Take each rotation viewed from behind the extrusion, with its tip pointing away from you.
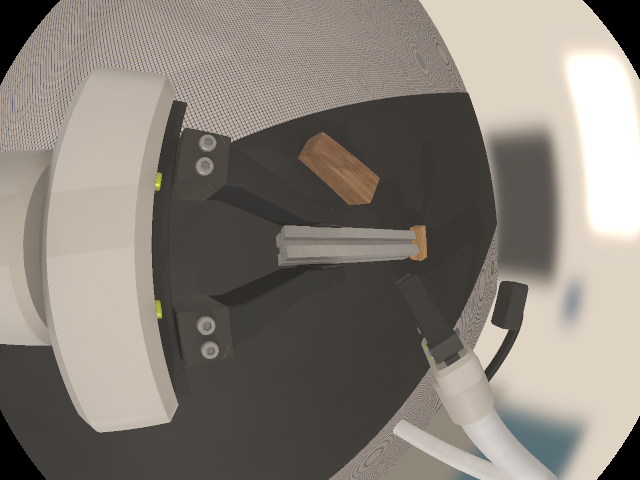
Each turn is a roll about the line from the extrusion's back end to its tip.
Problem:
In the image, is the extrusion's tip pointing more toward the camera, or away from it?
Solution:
Away
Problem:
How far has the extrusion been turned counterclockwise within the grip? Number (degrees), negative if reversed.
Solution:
17
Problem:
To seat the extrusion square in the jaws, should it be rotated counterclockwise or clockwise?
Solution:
Clockwise
